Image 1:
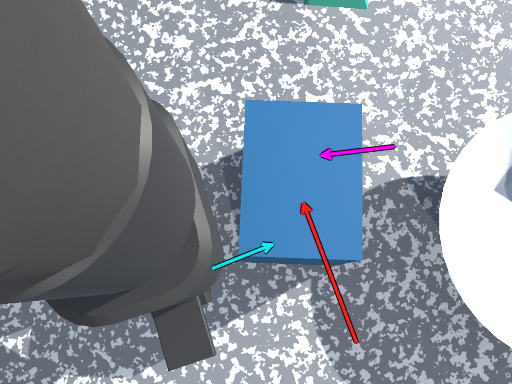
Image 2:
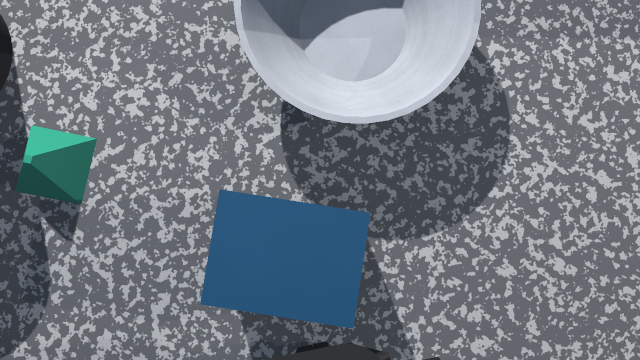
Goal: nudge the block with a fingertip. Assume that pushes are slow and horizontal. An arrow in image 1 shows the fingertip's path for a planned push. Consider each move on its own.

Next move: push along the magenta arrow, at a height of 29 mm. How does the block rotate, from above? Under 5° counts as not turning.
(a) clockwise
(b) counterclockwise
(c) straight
b

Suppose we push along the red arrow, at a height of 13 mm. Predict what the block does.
It slides, and turns counterclockwise by about 35° (seen from above).
